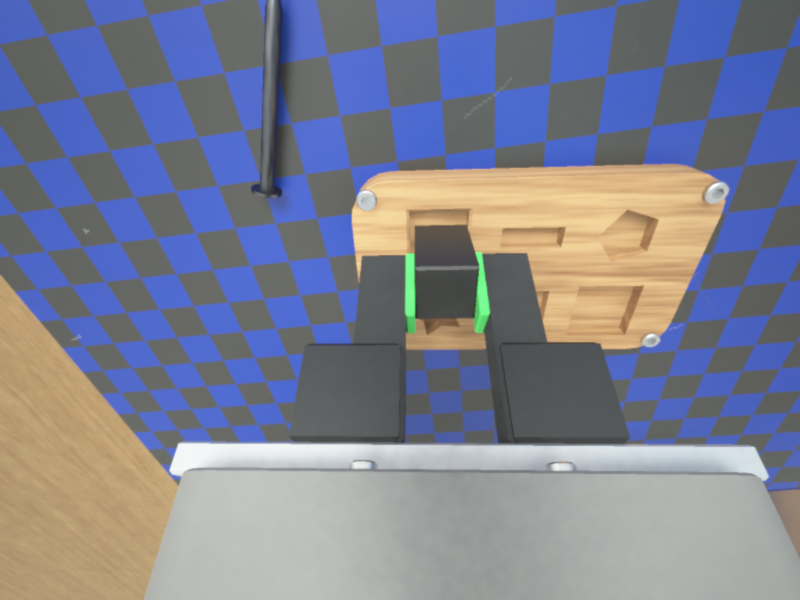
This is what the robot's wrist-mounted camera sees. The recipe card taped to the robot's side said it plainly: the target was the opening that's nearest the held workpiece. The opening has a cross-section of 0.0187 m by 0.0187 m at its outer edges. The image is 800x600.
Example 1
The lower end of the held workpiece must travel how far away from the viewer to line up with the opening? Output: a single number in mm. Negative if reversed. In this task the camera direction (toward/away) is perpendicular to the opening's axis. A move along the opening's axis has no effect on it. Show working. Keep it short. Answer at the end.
Tip at (439, 247), opening at (438, 239)
Gap along the axis ≈ 5.9 mm
Pushed straight in, it lands at (438, 239)
Its miss has a component of 0.1 px away from the viewer
Scale that way ≈ 2.85 px/mm
Offset = 0.1 / 2.85 = 0.0 mm
Answer: 0.0
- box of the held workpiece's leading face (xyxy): [416, 225, 464, 268]
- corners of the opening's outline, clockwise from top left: (409, 212), (469, 211), (465, 265), (410, 265)
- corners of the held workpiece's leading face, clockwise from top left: (416, 226), (464, 225), (461, 267), (416, 268)
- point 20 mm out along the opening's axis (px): (442, 269)
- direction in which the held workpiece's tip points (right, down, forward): [0.03, -0.55, 0.83]
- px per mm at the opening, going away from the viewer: 2.9
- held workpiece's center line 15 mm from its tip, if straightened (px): (442, 271)
